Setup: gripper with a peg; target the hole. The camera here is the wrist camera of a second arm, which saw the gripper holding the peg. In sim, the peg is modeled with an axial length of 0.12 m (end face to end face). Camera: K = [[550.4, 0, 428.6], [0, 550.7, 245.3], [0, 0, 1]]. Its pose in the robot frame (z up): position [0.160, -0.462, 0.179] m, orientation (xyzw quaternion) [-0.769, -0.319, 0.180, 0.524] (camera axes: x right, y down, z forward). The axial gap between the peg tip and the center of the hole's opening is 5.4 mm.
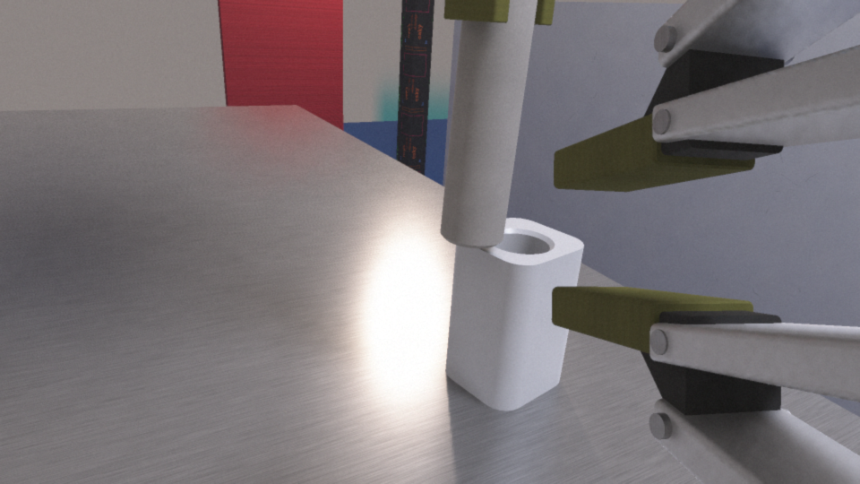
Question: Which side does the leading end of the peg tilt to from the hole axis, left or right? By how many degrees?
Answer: 1 deg left

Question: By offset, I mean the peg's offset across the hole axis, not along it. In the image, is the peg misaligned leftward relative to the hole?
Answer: Yes

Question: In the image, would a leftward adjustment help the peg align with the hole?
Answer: No

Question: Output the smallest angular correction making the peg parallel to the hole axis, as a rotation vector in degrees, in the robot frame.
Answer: [3, 1, 0]

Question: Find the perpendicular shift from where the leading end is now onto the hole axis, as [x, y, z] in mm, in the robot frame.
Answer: [8.7, 28.4, 0.0]

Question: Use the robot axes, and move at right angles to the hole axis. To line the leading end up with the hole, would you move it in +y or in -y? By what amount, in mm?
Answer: 28 mm +y

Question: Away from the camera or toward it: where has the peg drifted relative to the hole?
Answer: Toward it

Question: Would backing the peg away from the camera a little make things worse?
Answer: No

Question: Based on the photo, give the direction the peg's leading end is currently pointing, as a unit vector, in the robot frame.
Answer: [0.01, -0.06, -1.00]

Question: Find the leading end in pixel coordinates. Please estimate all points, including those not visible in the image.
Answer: (471,238)

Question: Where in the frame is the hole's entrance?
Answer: (520,240)

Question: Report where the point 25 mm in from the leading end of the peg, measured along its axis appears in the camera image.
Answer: (477,186)

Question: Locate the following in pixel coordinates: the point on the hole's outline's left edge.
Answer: (490,237)

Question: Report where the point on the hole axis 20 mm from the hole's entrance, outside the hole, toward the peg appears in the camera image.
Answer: (525,201)

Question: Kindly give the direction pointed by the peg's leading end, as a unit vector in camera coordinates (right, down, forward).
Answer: [-0.09, 0.94, 0.34]

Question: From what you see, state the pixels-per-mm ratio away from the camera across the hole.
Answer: 0.7

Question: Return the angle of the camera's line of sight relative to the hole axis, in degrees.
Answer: 69

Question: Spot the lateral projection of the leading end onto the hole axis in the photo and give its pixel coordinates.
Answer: (521,230)

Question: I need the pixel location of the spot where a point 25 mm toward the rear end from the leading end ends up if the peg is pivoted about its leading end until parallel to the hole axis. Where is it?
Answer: (476,186)

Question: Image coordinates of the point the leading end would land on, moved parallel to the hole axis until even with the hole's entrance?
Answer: (470,249)
